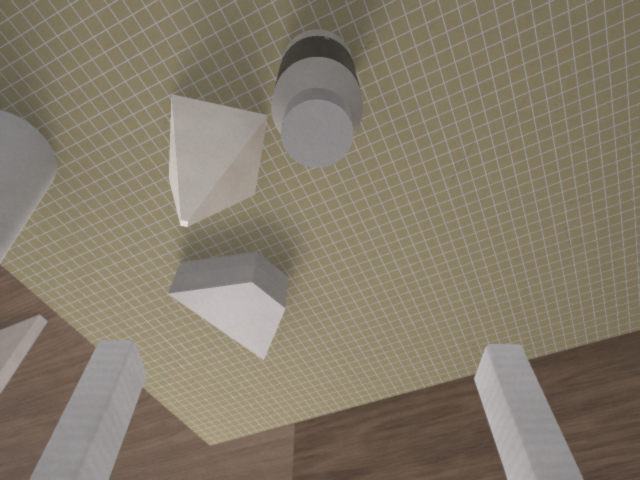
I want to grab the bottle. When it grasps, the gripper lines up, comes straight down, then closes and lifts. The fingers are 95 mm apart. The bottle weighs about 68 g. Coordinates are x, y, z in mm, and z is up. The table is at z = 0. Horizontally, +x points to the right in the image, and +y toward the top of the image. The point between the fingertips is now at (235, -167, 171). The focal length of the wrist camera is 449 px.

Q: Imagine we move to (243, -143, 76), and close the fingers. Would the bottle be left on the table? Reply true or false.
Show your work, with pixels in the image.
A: Open fingertips: (220, 137) and (445, 141)
Their height above the table: 76 mm
Way in: clear.
The fingers overlap it by 14 mm from their tips.
Width at the pads: 29 mm
Once gripped, the pads press on it about 10° from head-on.
Weight: about 68 g
Center of mass: (317, 92), 8 mm horizontally from the middle of where it's gripped
The pads can hold that.
Answer: false

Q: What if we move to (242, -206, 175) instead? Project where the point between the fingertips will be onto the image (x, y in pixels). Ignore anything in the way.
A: (334, 446)

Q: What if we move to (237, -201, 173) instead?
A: (320, 434)

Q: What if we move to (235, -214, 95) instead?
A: (314, 295)

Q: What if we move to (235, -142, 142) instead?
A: (311, 228)
